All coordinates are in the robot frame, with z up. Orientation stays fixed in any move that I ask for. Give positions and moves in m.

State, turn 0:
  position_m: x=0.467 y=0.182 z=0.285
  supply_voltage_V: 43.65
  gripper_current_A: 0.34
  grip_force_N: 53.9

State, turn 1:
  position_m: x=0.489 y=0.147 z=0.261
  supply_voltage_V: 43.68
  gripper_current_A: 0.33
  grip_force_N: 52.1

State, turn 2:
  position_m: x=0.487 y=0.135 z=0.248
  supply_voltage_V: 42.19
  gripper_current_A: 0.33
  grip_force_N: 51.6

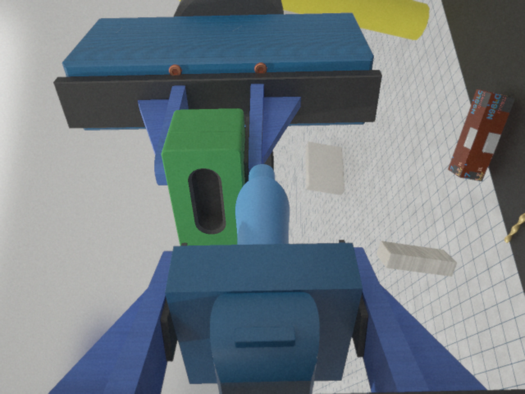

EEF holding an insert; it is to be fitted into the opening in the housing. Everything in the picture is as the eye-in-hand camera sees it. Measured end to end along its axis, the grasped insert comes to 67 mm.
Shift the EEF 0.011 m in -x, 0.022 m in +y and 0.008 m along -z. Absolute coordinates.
x=0.476 y=0.157 z=0.240
